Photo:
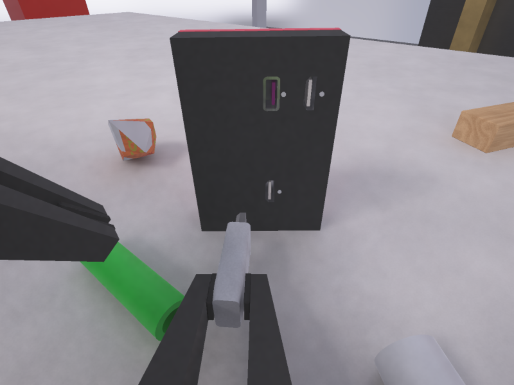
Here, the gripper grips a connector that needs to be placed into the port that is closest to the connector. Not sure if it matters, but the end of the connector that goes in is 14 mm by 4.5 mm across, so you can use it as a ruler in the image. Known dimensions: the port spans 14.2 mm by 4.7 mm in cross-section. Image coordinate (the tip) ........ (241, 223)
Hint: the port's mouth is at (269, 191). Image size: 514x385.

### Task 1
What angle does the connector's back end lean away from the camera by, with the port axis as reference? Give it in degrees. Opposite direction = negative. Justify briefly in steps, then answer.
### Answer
Tip at (241, 223)
30 mm back along its center line: (233, 273)
If it were straight, that would be at (238, 272)
The difference has a component of 1.0 px away from the camera
At about 1.6 px/mm, that's 1.0 / 1.6 = 0.6 mm
Its back end leans asin(0.6 / 30) = 1° that way, so its tip points toward the camera
Answer: 1
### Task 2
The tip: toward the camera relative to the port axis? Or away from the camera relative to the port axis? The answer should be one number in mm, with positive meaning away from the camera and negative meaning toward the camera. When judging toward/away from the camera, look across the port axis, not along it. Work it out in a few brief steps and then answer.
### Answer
Tip at (241, 223), port at (269, 191)
Gap along the axis ≈ 19.4 mm
Pushed straight in, it lands at (243, 199)
Its miss has a component of 7.5 px away from the camera
Scale that way ≈ 1.5 px/mm
Offset = 7.5 / 1.5 = 5.0 mm
Answer: 5.0
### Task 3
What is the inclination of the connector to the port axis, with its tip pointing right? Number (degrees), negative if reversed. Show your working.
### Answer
Tip at (241, 223)
30 mm back along its center line: (233, 273)
If it were straight, that would be at (238, 272)
The difference has a component of 5.1 px left
At about 2.47 px/mm, that's 5.1 / 2.47 = 2.1 mm
Its back end leans asin(2.1 / 30) = 4° that way, so its tip points right
Answer: 4
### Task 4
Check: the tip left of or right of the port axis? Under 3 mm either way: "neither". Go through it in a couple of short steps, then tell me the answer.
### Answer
Tip at (241, 223), port at (269, 191)
Gap along the axis ≈ 19.4 mm
Pushed straight in, it lands at (243, 199)
Its miss has a component of 26.4 px left
Scale that way ≈ 1.87 px/mm
Offset = 26.4 / 1.87 = 14.1 mm
Answer: left
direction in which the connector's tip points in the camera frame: [0.07, -0.60, 0.80]
